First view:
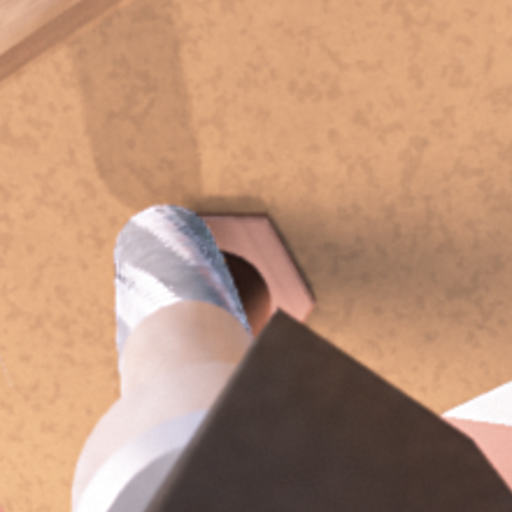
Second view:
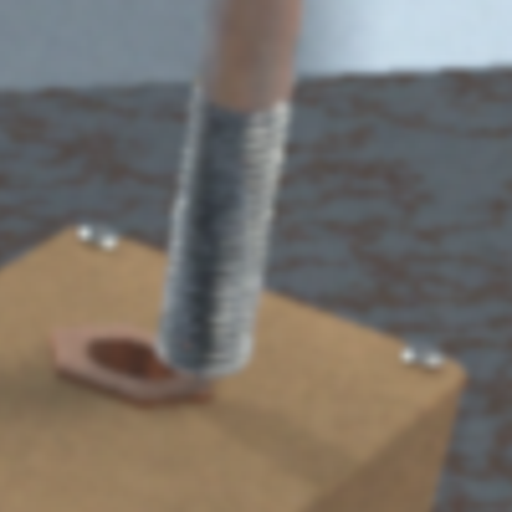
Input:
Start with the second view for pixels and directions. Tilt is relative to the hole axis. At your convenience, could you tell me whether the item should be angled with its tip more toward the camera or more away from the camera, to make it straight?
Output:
Toward
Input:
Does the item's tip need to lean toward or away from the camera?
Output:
It needs to lean toward the camera.
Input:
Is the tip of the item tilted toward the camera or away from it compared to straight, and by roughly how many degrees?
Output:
Away from the camera, 11°
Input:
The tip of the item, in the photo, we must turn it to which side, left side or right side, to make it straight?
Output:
left
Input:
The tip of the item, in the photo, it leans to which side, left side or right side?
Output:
right
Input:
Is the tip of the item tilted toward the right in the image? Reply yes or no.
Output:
yes
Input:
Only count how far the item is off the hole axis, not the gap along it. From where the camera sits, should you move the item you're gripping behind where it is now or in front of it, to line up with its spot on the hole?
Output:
Behind
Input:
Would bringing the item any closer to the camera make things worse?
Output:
Yes
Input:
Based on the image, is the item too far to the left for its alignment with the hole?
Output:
No
